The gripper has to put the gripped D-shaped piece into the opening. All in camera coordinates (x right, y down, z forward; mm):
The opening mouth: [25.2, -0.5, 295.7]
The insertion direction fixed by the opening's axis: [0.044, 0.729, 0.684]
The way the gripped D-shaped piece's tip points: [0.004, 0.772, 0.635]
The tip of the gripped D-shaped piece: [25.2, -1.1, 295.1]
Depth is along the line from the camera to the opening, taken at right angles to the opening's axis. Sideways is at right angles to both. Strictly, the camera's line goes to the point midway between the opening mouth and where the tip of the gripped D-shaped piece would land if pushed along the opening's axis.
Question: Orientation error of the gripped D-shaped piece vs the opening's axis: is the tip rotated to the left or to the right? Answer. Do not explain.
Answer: Left
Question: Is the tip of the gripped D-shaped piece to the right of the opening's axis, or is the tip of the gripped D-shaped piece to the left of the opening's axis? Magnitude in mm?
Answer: 0.0 mm
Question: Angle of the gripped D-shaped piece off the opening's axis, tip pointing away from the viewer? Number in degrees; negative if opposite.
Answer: -4
